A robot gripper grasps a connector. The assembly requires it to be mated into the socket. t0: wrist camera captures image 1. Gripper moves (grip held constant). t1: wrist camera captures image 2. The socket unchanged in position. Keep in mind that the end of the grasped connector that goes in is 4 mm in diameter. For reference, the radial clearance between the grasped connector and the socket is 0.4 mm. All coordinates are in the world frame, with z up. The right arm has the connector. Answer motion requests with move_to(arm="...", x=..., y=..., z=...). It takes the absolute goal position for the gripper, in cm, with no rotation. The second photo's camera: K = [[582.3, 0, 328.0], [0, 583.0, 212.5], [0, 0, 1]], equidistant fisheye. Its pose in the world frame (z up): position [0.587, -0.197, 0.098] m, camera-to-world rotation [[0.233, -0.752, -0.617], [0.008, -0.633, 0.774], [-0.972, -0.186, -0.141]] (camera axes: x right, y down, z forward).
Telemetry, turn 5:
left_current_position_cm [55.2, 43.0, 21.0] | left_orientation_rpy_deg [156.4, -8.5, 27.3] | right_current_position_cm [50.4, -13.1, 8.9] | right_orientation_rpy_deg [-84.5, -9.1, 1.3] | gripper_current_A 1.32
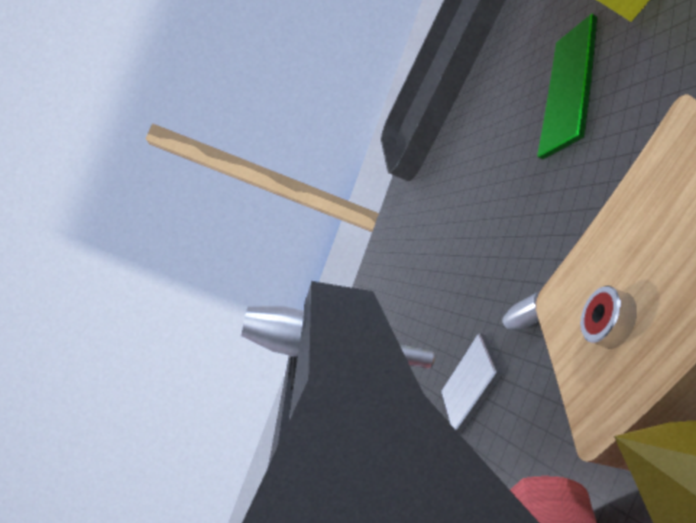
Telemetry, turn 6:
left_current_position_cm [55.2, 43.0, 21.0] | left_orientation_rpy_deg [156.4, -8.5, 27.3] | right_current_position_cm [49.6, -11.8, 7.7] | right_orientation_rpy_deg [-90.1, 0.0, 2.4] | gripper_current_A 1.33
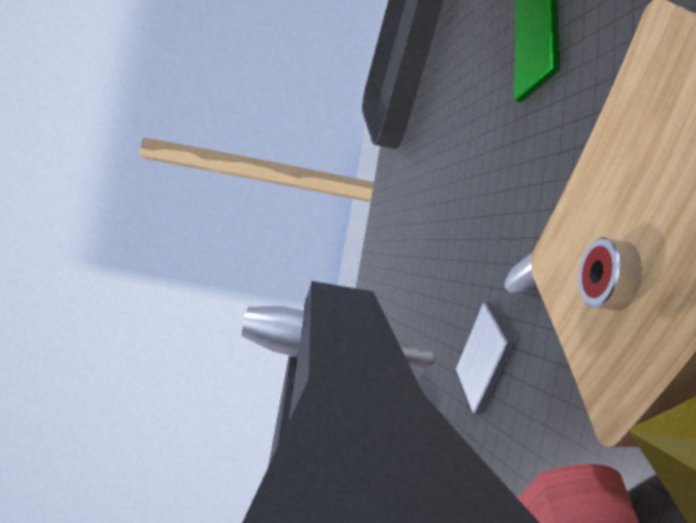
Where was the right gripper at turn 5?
[50.4, -13.1, 8.9]

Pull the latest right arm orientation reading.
[-90.1, 0.0, 2.4]

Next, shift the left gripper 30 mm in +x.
move_to(arm="left", x=58.2, y=43.0, z=21.0)

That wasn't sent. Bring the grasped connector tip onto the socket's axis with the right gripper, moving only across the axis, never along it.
move_to(arm="right", x=52.6, y=-11.6, z=7.7)
